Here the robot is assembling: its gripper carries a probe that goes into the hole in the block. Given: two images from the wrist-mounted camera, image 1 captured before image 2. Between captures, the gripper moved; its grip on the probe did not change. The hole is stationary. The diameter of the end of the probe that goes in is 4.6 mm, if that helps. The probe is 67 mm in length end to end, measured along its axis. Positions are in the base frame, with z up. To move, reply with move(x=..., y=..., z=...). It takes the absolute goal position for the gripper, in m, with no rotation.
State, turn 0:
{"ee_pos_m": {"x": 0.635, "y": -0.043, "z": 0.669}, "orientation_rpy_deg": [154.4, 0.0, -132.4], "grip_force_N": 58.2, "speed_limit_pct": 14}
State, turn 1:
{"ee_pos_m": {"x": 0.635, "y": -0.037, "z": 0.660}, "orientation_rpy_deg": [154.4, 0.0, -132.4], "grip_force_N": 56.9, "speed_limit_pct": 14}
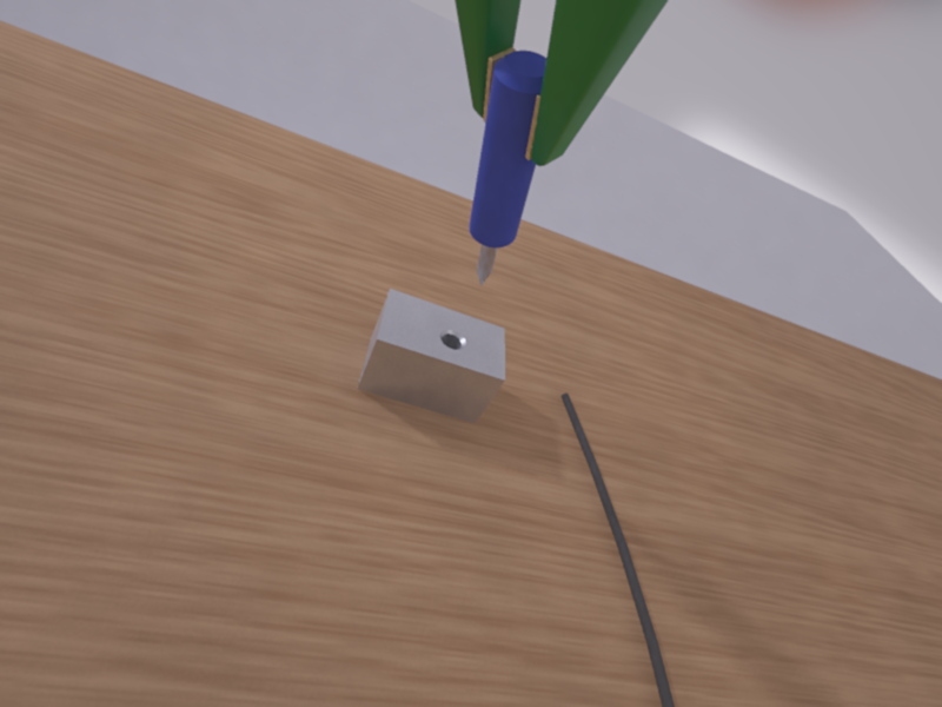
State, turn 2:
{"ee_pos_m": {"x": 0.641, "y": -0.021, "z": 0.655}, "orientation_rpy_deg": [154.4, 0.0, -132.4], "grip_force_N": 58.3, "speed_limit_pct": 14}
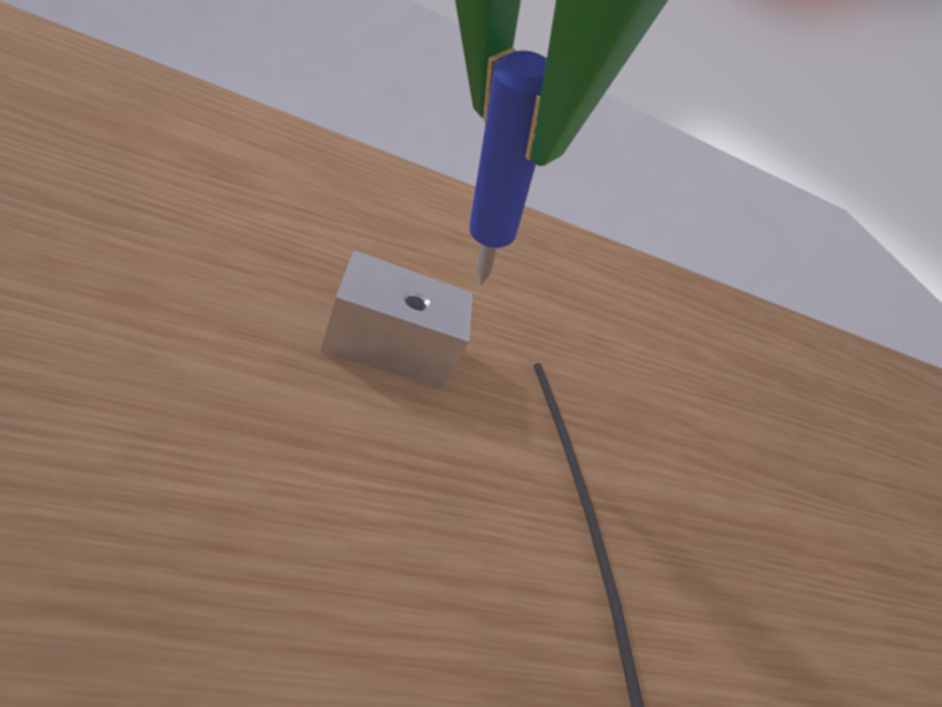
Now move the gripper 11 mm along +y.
move(x=0.641, y=-0.010, z=0.655)
